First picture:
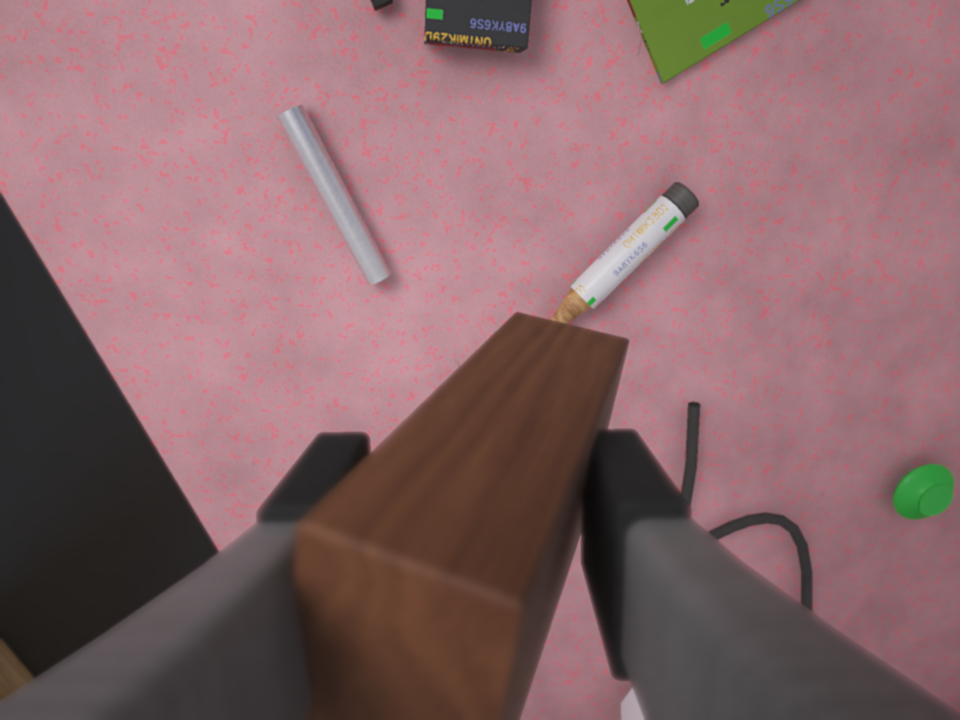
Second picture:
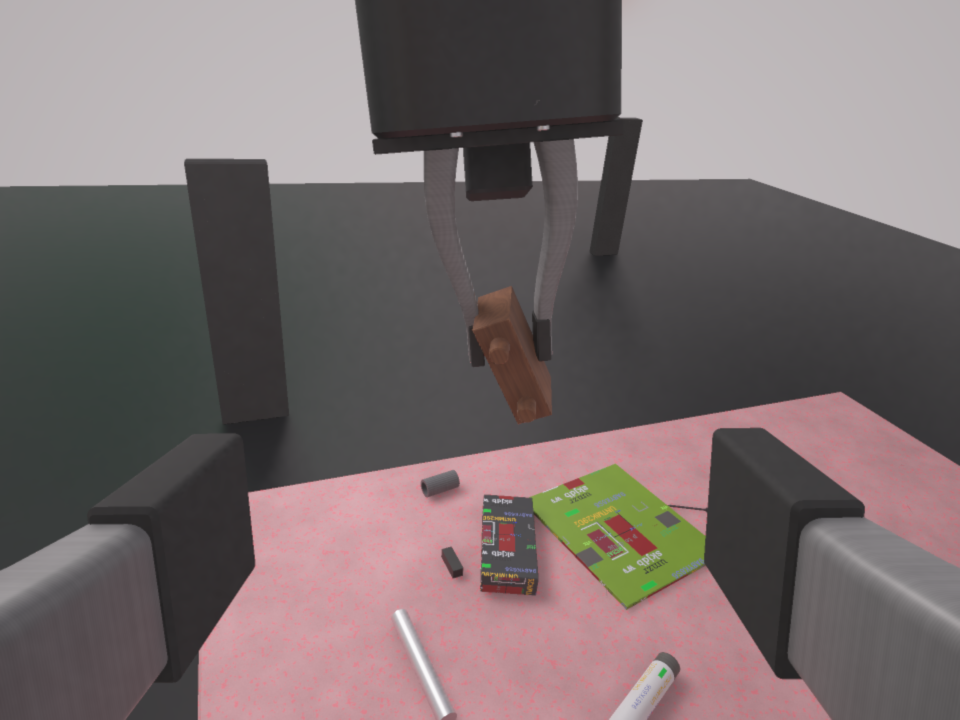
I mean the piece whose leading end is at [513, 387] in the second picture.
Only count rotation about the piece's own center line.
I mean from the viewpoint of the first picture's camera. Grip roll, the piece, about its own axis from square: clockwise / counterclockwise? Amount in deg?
19 degrees clockwise
